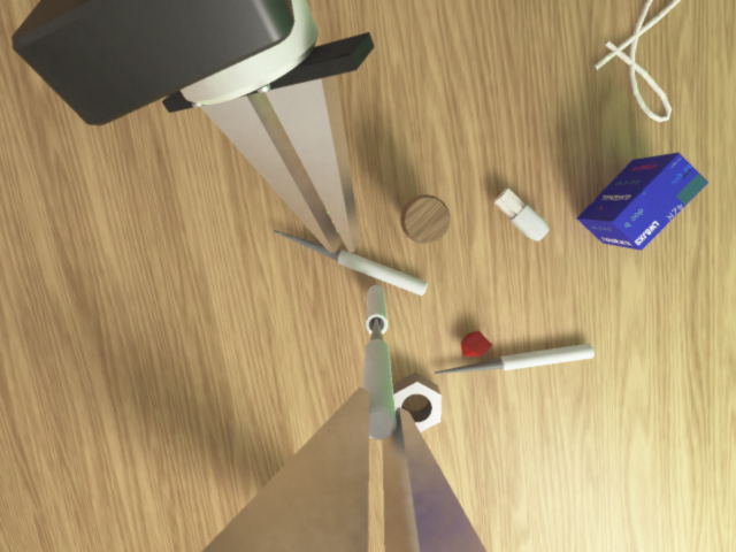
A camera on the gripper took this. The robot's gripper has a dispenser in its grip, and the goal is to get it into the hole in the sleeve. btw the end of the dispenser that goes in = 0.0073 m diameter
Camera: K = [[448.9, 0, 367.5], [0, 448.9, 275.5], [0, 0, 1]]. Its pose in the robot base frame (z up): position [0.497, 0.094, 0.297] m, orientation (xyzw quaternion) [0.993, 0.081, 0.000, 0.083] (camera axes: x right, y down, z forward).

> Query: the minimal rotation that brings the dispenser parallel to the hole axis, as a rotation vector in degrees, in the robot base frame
[0, 0, 0]
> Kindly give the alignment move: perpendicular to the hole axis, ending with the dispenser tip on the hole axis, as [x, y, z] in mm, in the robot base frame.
[0.7, -3.2, 0.0]
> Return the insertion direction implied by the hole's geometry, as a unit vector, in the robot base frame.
[0.00, 0.00, -1.00]
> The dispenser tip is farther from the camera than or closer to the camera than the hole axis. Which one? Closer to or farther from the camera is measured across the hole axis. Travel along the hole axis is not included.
closer
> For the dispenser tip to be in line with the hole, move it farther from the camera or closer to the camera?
farther
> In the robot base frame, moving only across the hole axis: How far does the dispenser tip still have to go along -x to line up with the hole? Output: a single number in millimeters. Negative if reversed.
-1
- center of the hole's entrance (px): (376,324)
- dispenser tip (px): (376,319)
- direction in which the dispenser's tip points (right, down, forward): [0.01, -0.16, 0.99]
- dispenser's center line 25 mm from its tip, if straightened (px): (376,334)
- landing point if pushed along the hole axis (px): (376,318)
